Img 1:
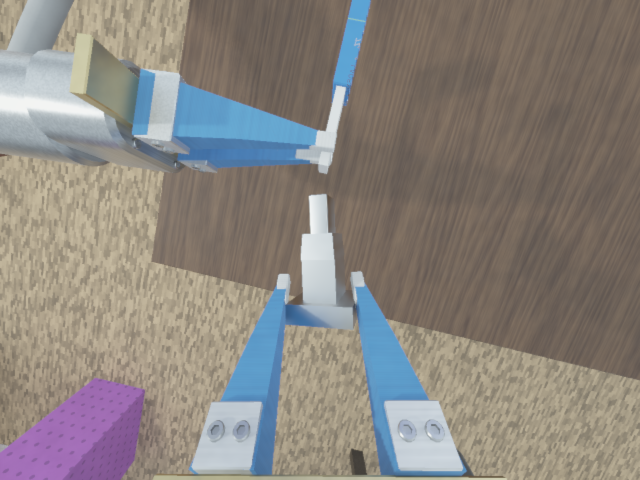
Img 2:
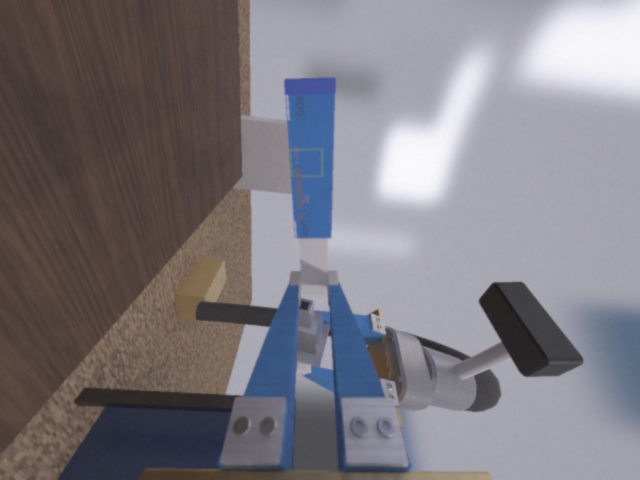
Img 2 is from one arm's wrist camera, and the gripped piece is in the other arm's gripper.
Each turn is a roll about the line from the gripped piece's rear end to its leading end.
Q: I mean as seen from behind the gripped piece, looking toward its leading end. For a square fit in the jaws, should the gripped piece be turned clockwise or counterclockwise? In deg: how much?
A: Clockwise, 15°
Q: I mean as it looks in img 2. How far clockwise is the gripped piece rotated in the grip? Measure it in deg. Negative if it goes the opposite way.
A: 15
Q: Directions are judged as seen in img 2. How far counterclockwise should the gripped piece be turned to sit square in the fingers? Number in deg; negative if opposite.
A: 15
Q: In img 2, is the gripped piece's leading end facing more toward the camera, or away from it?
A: Toward
